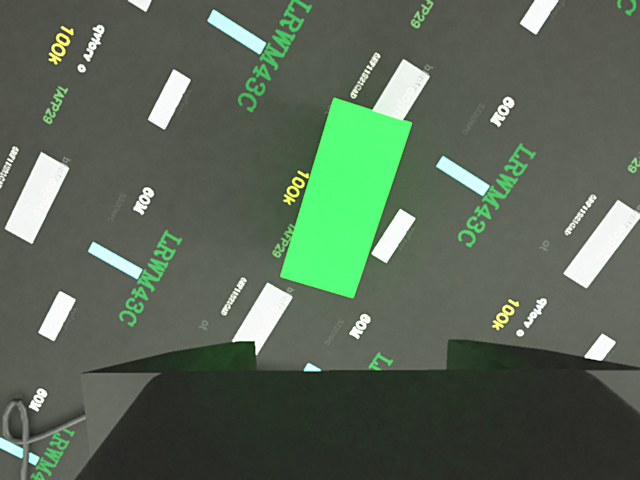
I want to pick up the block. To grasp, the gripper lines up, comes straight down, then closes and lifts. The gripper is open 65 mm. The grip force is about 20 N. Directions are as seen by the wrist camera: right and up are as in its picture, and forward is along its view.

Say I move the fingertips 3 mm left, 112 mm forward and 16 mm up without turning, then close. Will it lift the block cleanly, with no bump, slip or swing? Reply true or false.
true

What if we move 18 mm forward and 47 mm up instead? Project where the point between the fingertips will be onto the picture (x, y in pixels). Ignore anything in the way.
(348, 223)

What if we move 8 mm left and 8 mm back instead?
(329, 364)
